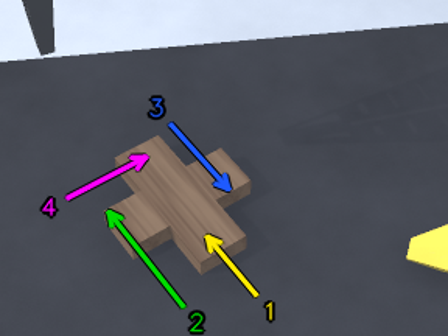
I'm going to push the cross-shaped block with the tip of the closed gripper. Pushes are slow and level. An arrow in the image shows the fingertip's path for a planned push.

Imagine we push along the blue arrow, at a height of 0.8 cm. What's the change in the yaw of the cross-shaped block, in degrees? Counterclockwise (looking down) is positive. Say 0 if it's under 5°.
-32
